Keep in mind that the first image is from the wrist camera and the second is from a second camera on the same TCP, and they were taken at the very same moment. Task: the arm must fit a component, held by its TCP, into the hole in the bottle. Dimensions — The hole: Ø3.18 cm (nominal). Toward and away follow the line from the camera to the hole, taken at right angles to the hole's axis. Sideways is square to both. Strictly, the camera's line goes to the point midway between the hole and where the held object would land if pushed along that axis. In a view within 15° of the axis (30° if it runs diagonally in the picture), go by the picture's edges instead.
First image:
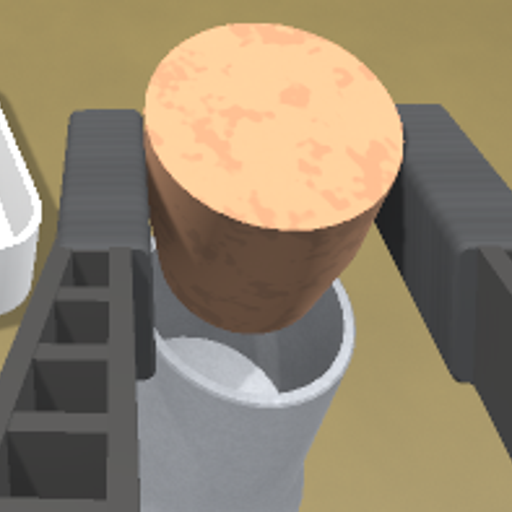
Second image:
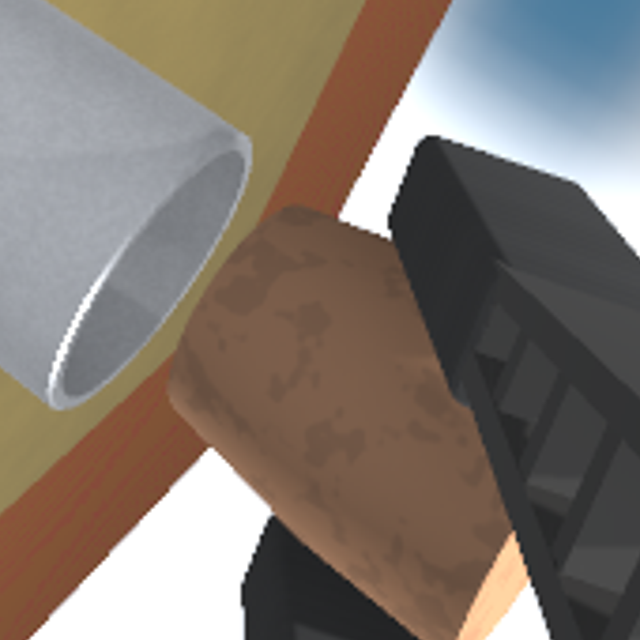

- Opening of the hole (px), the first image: (242, 299)
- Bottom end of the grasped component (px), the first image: (239, 255)
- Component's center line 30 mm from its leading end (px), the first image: (266, 141)
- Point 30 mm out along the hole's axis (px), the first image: (285, 172)
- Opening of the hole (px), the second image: (156, 275)
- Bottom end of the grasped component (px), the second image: (243, 309)
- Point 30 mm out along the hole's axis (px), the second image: (396, 450)
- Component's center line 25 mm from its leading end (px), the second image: (453, 447)
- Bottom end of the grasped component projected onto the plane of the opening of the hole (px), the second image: (170, 256)
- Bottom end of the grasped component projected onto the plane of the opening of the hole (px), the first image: (227, 293)
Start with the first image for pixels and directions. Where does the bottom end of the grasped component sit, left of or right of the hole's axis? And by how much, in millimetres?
Left, 2.5 mm
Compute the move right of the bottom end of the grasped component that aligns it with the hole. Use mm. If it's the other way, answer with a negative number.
2.5
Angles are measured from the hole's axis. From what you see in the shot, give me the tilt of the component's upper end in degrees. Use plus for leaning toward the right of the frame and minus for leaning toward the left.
-2°
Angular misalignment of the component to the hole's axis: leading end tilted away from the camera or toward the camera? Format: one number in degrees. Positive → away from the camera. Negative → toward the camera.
9
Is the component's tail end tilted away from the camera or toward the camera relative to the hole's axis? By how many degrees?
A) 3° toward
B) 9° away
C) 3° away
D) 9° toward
D
